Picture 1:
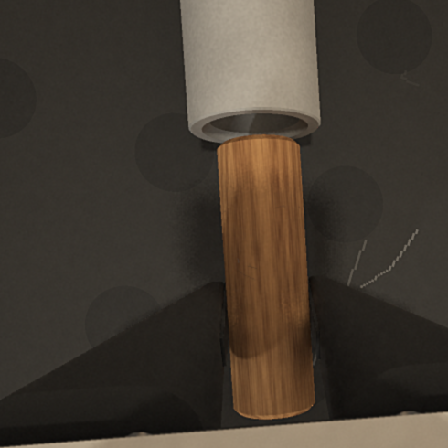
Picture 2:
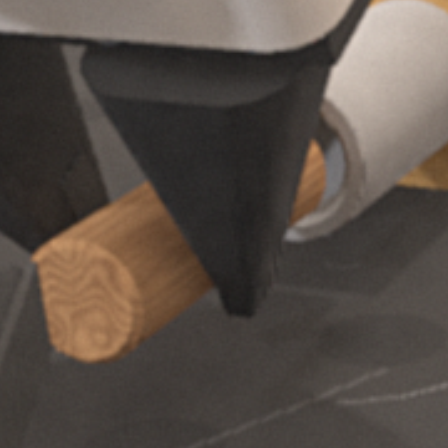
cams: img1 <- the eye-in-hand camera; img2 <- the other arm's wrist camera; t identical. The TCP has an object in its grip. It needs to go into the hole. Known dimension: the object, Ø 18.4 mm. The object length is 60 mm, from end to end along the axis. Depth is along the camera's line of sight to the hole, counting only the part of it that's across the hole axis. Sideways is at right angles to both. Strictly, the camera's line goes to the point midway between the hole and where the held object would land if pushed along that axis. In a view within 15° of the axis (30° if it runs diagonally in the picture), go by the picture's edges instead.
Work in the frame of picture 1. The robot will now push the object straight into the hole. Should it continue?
Yes. It's lined up and straight, so slide it straight in.
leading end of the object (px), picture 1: [258, 143]
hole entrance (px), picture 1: [255, 129]
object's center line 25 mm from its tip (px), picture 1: [265, 256]
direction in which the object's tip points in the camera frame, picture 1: [-0.06, -1.00, -0.03]
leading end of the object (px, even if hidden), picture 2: [278, 167]
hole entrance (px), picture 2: [284, 160]
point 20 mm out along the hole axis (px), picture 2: [227, 199]
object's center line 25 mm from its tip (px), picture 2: [203, 218]
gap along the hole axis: 3.3 mm
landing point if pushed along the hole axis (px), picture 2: [287, 160]
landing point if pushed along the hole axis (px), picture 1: [257, 129]
